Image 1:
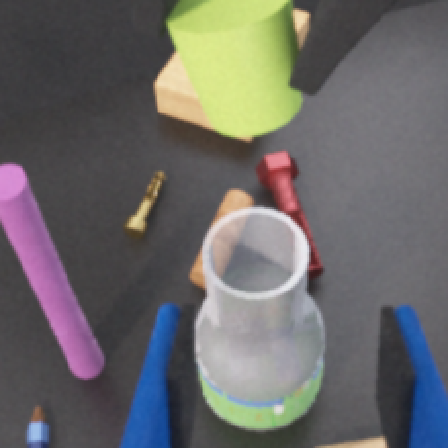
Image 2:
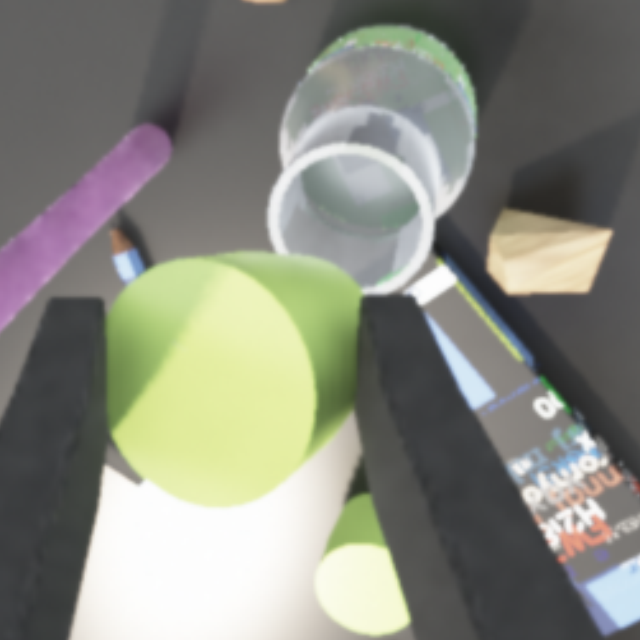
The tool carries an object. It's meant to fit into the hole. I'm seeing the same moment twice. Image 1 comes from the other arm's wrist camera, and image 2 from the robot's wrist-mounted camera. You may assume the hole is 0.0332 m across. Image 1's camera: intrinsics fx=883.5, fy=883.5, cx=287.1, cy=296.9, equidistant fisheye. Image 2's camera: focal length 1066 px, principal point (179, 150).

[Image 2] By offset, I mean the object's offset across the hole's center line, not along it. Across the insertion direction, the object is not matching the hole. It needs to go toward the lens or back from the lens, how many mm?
Back from the lens, 5.3 mm.
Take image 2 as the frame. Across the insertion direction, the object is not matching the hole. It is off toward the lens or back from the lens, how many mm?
Toward the lens, 5.3 mm.
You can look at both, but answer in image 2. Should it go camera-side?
No.
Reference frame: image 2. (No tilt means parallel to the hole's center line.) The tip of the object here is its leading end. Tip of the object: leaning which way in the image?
Right
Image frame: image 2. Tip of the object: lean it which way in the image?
Left
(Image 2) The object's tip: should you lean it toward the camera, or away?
toward
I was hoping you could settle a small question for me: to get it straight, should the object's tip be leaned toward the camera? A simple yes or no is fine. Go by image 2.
Yes
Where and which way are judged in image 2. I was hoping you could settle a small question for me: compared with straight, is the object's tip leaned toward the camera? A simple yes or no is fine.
No
